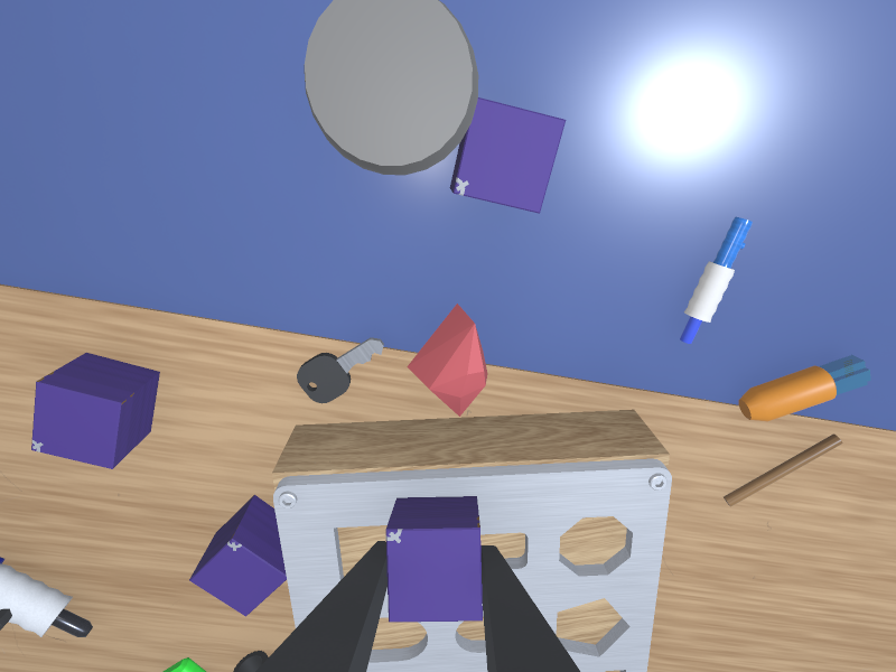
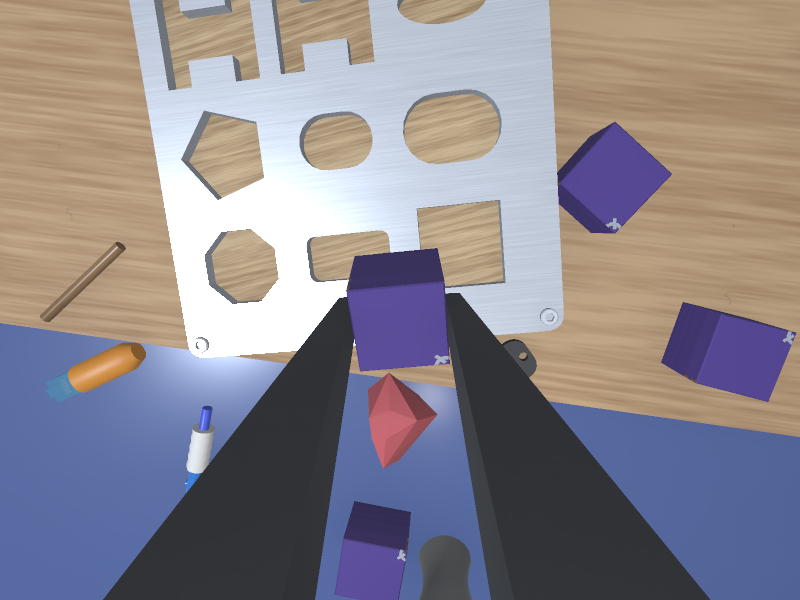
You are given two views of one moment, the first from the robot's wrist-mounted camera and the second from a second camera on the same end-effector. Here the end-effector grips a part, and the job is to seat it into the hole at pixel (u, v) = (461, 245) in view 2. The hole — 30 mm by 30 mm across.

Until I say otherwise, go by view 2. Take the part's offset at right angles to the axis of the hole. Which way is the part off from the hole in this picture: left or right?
left
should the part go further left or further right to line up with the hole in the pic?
further right
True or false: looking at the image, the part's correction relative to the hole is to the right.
True
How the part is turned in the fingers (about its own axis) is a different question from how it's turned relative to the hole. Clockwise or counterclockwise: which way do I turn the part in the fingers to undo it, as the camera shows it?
clockwise
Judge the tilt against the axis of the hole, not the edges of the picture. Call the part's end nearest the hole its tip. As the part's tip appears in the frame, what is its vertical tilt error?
Tip tilted up
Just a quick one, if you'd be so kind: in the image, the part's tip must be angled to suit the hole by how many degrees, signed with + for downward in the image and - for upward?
+17.4°
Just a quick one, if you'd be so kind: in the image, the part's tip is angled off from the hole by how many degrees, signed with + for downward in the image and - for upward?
-17.4°
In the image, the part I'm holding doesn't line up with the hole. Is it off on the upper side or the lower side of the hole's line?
lower
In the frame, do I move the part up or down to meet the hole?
up
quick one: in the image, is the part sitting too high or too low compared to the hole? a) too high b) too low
b
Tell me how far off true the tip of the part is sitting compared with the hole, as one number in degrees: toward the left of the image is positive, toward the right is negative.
4.1°
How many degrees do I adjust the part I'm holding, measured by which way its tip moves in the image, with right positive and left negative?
4.1°
